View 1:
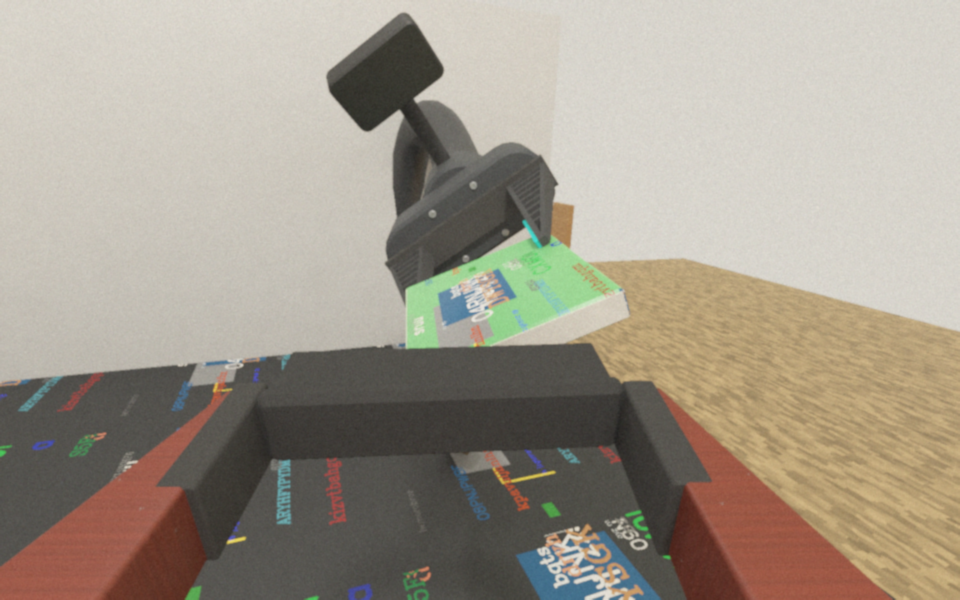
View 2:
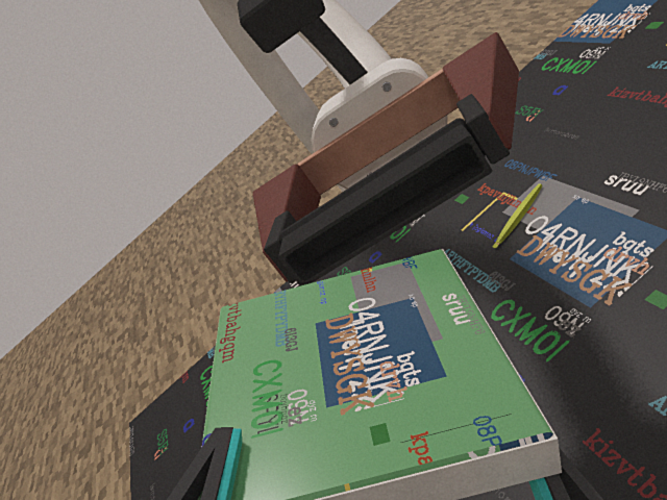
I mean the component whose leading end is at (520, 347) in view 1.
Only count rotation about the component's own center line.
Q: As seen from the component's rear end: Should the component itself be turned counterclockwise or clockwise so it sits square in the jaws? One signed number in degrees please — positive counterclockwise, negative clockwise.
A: -14
